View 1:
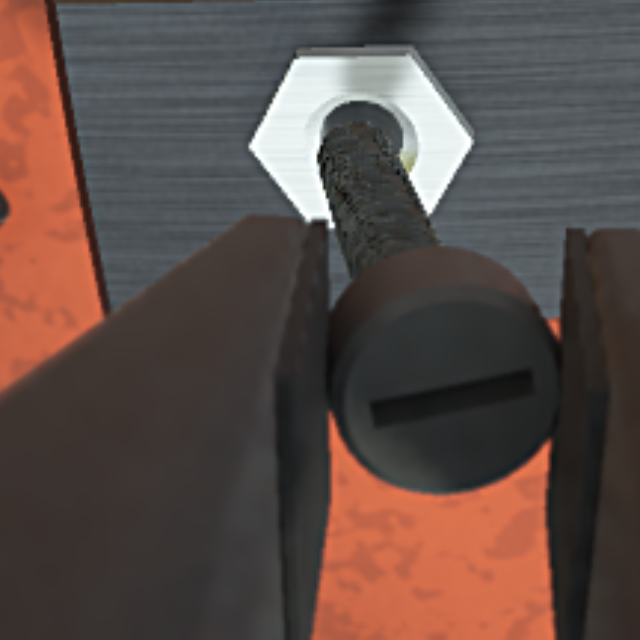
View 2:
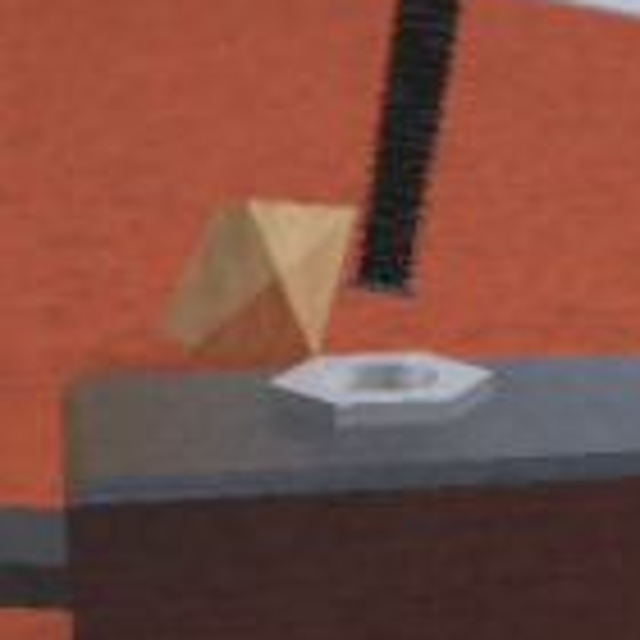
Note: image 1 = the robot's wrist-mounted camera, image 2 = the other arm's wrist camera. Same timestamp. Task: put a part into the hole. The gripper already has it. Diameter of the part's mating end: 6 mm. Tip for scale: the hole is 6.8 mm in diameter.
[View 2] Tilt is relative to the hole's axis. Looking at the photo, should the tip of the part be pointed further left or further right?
It should be pointed further right.
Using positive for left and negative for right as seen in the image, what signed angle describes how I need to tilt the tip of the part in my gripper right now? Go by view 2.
-11°
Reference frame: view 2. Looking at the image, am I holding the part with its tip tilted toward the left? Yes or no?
Yes
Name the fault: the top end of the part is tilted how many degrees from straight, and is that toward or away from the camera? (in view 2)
14 degrees away from the camera
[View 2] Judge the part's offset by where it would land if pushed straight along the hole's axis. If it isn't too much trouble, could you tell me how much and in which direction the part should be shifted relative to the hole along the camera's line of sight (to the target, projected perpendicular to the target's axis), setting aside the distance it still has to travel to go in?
2.4 mm toward the camera
